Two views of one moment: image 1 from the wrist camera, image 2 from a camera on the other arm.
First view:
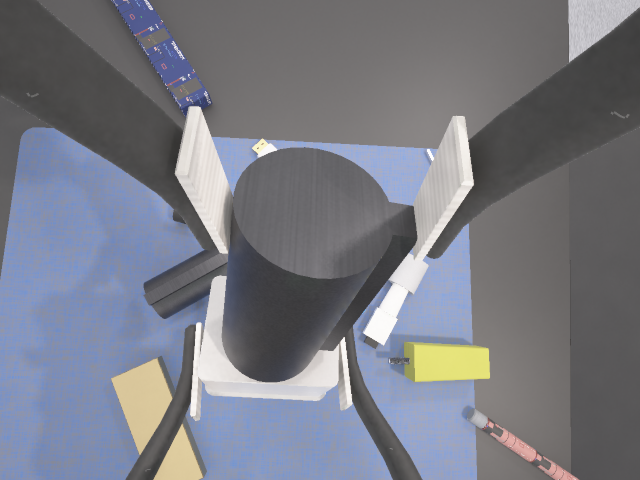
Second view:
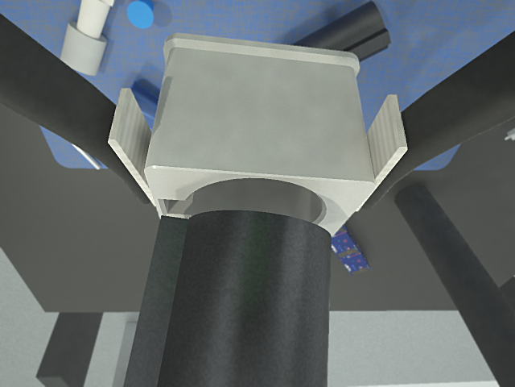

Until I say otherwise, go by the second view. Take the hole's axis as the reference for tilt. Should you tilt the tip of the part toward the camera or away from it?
away
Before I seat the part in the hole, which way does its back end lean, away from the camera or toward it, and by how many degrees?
Away from the camera, by 7 degrees.
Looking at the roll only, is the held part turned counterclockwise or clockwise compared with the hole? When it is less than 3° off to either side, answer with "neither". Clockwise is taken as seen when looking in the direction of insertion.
neither
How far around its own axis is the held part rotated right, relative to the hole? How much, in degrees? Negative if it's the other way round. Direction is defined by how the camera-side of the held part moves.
0
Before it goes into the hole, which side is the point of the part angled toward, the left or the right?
It's angled toward the right.
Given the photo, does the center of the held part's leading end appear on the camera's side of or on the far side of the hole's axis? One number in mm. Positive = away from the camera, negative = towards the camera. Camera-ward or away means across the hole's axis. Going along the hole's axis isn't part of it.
-3
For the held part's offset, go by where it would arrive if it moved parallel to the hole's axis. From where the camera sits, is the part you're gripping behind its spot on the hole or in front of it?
In front
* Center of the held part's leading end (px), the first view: (271, 333)
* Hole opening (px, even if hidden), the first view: (273, 329)
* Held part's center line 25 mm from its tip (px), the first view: (281, 305)
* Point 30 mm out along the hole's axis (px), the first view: (277, 307)
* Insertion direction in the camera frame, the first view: [-0.14, 0.43, 0.89]
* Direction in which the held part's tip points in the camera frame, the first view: [-0.22, 0.54, 0.81]
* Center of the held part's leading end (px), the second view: (258, 233)
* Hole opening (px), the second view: (254, 214)
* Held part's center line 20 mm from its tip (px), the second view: (249, 316)
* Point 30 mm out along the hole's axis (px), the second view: (252, 332)
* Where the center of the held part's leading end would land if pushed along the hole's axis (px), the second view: (259, 209)
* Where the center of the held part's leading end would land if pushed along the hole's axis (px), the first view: (270, 337)
